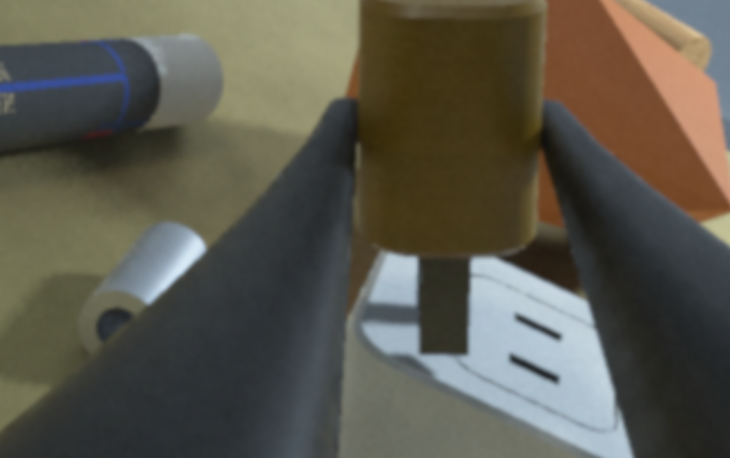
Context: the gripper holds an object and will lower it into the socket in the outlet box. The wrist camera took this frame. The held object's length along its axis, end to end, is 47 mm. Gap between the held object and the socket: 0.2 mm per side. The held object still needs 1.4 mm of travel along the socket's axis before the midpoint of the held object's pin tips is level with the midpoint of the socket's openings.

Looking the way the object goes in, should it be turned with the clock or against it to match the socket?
With it
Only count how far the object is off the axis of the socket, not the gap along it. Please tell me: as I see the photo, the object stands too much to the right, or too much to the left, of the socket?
Too much to the left
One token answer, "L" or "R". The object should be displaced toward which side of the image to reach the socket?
R
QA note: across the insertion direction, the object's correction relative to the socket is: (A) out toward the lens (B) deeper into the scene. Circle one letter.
B
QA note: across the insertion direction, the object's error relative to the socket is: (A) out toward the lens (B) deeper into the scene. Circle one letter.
A
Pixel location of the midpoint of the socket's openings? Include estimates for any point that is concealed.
(536,347)
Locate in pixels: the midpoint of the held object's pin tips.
(441,330)
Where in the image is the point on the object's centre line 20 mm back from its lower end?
(445,189)
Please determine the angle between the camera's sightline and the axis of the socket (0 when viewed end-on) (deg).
65
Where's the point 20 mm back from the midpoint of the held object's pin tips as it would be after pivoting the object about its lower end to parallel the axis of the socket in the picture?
(504,203)
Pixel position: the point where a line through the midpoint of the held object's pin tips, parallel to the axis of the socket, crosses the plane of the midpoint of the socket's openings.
(436,339)
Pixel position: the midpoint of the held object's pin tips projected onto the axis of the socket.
(540,339)
